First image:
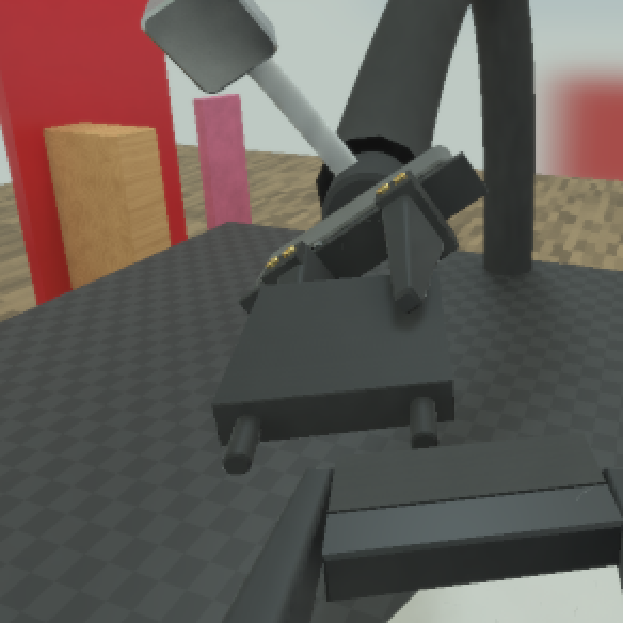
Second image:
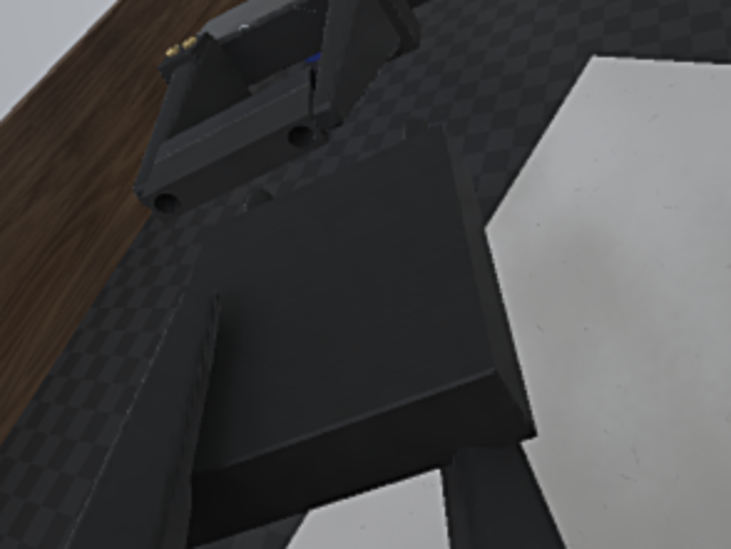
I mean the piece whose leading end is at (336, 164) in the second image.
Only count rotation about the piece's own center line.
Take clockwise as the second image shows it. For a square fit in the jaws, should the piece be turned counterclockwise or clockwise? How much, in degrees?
clockwise, 30°
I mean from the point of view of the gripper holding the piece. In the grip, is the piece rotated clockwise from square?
no
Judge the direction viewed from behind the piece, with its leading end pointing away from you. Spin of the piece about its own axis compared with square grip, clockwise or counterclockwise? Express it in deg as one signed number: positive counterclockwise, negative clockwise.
30
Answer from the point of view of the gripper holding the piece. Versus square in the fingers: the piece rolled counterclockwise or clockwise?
counterclockwise
